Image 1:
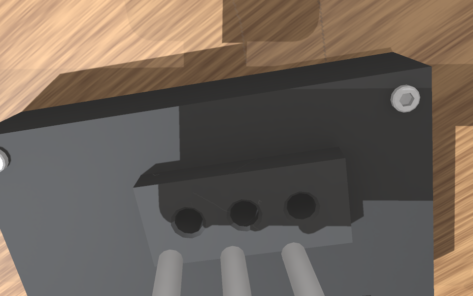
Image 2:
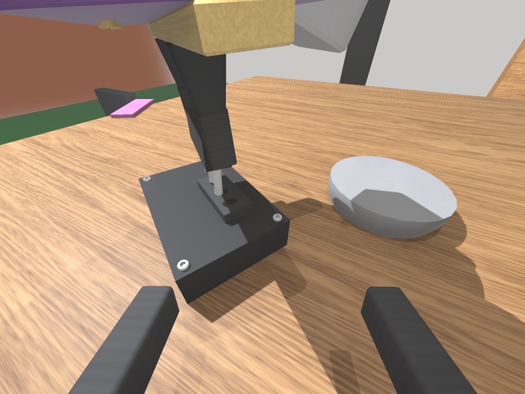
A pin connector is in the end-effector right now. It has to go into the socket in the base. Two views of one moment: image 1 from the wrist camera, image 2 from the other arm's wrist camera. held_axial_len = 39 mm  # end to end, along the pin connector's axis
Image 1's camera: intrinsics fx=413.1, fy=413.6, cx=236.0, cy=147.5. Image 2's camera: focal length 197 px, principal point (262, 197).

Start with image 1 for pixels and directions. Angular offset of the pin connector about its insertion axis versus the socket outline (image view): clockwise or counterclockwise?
clockwise
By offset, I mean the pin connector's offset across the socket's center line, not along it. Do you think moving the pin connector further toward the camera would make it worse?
No
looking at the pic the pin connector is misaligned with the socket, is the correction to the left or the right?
to the right
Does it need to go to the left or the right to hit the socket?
right
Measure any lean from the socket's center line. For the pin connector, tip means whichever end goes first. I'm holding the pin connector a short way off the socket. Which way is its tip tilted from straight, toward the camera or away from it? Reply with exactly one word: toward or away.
away
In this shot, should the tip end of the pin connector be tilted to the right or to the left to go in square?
It should be tilted to the right.
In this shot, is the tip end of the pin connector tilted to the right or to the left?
It's tilted to the left.
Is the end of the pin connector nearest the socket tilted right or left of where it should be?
left
